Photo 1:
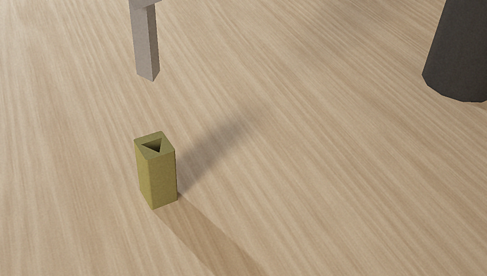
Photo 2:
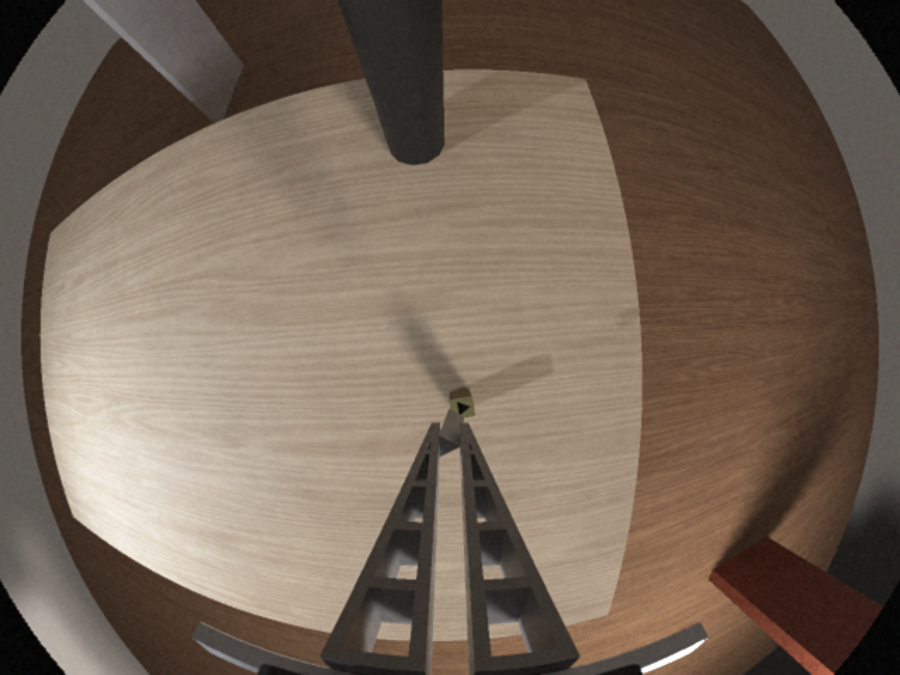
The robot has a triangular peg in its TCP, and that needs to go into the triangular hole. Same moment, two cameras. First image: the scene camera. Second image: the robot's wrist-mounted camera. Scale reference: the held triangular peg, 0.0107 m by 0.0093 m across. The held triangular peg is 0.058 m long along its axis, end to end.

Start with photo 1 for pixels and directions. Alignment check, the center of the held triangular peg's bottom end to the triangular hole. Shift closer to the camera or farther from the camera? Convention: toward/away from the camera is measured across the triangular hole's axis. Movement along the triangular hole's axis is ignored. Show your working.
Photo 1: tip at (149, 75), triangular hole at (154, 144)
Photo 2: tip at (454, 416), triangular hole at (462, 408)
Let g be the gap along the axis, d the offset away from photo 1's camera, and s the offset to the right in photo 1
s ≈ 1.0 mm
In photo 1 it looks 31.2 mm out along the axis: 0.75 g + 0.66 d = 31.2
In photo 2 it looks -5.8 mm across the axis (right is positive): -0.94 d + 0.35 s = -5.8
Solving: g = 35.8 mm, d = 6.5 mm
Answer: closer

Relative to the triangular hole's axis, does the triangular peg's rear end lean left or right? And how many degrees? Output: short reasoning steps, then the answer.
Tip at (149, 75)
30 mm back along its center line: (143, 11)
If it were straight, that would be at (144, 13)
The difference has a component of 0.3 px left
At about 2.48 px/mm, that's 0.3 / 2.48 = 0.1 mm
Its rear end leans asin(0.1 / 30) = 0° that way
Answer: 0°

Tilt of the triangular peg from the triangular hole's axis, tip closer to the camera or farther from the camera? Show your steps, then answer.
If it were straight, the triangular peg would be seen about 57° from end-on
It's seen about 61° from end-on
Its rear end leans 61 - 57 = 4° farther from the camera, so its tip points closer to the camera
Answer: closer
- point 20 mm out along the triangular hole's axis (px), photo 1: (151, 112)
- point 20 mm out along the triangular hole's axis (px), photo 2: (463, 414)
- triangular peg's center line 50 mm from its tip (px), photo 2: (447, 441)
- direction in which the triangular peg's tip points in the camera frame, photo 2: [0.08, 0.02, 1.00]
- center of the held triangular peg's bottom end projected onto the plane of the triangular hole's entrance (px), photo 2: (453, 405)
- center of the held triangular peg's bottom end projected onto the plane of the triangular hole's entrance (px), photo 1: (155, 136)

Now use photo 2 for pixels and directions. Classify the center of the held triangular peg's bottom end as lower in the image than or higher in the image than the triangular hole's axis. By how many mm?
higher, 2.1 mm

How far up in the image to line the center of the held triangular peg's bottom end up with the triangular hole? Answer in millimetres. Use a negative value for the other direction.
-2.1
